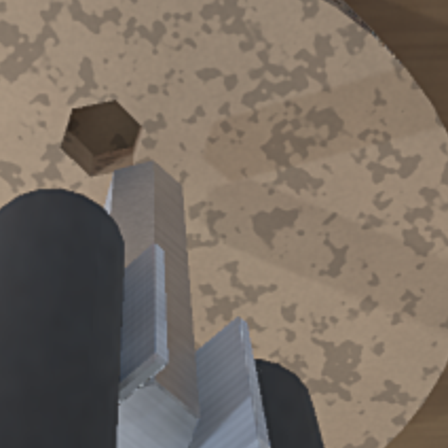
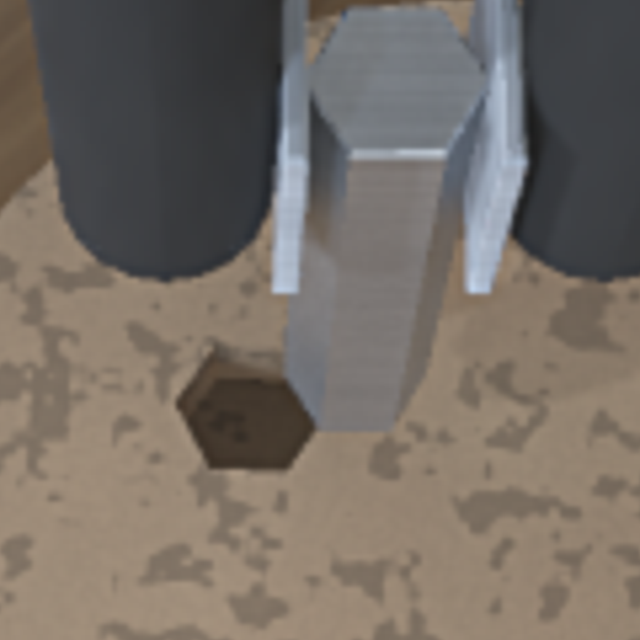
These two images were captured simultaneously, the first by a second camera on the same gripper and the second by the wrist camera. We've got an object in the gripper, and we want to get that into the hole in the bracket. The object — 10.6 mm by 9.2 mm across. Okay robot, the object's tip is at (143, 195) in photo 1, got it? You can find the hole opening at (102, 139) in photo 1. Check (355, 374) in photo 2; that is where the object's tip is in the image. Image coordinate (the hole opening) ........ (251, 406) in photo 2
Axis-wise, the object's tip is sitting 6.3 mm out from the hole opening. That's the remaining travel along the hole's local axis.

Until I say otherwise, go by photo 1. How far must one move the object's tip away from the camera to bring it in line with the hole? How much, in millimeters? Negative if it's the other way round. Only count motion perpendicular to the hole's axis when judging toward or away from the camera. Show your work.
Photo 1: tip at (143, 195), hole at (102, 139)
Photo 2: tip at (355, 374), hole at (251, 406)
Let g be the gap along the axis, d the offset away from photo 1's camera, and s the offset to the right in photo 1
s ≈ 5.9 mm
In photo 1 it looks 6.6 mm out along the axis: 0.4 g + 0.91 d - 0.06 s = 6.6
In photo 2 it looks 2.7 mm out along the axis: 0.36 g - 0.68 d + 0.63 s = 2.7
Solving: g = 6.3 mm, d = 4.9 mm
Final answer: -4.9

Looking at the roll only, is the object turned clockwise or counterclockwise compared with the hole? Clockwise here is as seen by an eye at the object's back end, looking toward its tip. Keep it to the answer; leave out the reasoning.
counterclockwise
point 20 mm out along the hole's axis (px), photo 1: (94, 209)
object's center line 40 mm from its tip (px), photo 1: (139, 406)
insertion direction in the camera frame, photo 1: [0.00, -0.33, 0.94]
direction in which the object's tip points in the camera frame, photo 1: [0.01, -0.33, 0.94]
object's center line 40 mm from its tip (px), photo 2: (392, 107)
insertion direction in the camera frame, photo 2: [0.00, 0.27, 0.96]
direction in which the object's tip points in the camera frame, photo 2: [0.01, 0.26, 0.96]
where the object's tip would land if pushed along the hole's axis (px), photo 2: (350, 404)
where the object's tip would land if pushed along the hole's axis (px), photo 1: (143, 174)
